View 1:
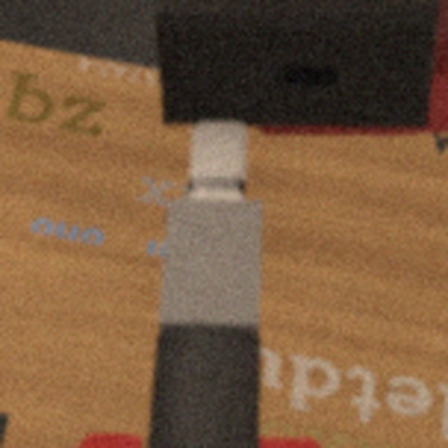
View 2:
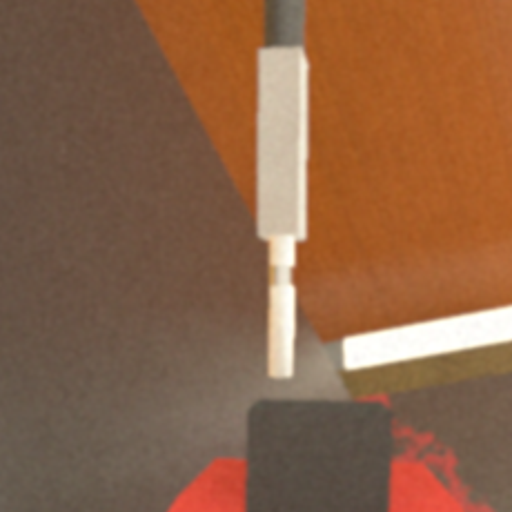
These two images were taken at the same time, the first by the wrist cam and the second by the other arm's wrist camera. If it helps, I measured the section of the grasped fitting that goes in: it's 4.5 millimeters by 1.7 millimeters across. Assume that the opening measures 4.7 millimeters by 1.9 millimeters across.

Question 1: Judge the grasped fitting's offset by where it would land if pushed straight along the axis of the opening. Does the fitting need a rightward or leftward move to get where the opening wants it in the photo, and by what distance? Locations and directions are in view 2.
Rightward, 3.2 mm
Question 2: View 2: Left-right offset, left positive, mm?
3.2 mm
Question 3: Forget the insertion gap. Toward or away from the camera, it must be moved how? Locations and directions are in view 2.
Toward the camera
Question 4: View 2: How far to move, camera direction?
7.0 mm toward the camera.
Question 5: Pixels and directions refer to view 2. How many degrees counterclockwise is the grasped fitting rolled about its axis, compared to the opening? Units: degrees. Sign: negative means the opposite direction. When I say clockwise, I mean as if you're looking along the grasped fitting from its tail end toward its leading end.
-3
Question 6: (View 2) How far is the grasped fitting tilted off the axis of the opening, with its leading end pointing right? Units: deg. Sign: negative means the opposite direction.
1
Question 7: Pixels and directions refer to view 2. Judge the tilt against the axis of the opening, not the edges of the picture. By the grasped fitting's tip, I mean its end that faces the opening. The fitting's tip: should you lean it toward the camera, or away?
toward
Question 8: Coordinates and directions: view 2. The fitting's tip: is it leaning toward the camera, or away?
away
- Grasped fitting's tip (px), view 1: (219, 130)
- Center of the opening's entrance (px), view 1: (308, 78)
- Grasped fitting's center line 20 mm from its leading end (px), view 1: (211, 287)
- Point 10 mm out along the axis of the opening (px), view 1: (295, 149)
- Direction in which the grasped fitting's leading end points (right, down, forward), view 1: [0.12, -0.73, 0.67]
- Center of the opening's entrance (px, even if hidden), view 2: (318, 404)
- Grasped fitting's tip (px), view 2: (280, 375)
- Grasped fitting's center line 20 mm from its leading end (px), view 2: (282, 133)
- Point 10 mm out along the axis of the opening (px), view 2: (322, 277)
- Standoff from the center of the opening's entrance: 2.6 mm
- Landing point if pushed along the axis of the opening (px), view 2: (279, 406)
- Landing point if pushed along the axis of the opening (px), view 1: (223, 113)
